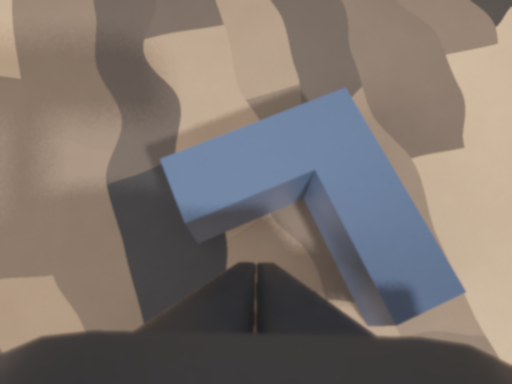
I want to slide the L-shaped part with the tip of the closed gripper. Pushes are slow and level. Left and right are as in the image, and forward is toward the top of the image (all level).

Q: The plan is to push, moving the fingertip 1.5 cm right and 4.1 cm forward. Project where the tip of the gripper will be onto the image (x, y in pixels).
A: (300, 148)

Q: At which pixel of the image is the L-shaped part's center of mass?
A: (312, 198)

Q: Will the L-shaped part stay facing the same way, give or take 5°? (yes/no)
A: no
